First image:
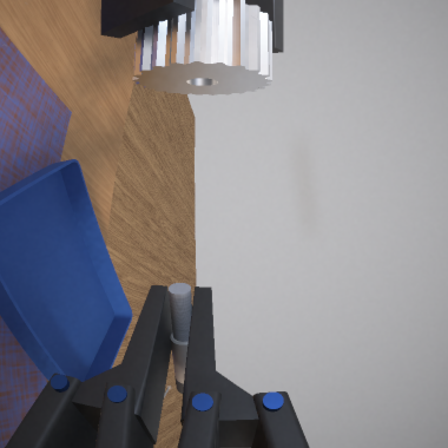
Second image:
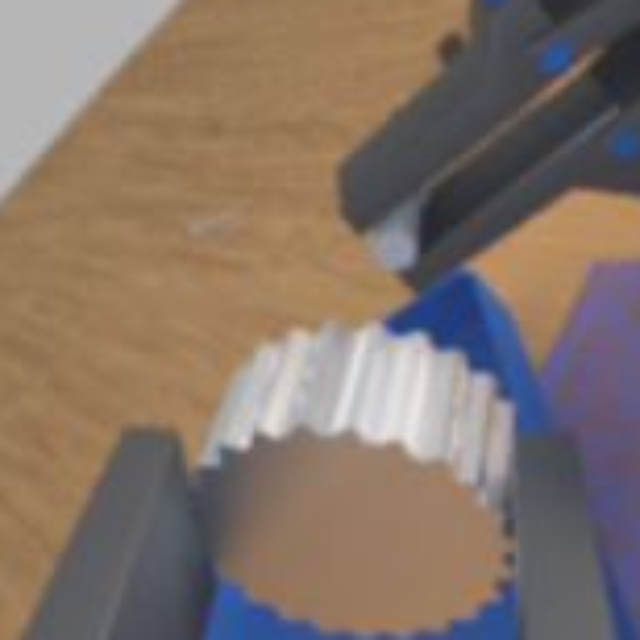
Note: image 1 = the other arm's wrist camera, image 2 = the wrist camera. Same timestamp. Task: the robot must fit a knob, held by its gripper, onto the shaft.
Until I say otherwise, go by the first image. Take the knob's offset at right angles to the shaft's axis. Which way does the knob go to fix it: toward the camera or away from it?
Away from the camera, 10 mm.

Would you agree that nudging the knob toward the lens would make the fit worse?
Yes

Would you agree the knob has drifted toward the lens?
Yes

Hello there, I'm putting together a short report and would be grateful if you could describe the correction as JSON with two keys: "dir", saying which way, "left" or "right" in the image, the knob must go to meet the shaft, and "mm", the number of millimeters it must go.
{"dir": "left", "mm": 7}

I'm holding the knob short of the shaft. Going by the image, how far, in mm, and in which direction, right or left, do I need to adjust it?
7 mm, left

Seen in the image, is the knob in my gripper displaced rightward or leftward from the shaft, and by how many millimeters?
Rightward, 7 mm

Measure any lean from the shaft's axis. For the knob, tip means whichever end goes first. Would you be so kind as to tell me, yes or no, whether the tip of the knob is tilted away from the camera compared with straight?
No

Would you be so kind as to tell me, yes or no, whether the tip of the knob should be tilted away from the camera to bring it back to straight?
Yes

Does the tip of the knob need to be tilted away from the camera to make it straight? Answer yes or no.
yes
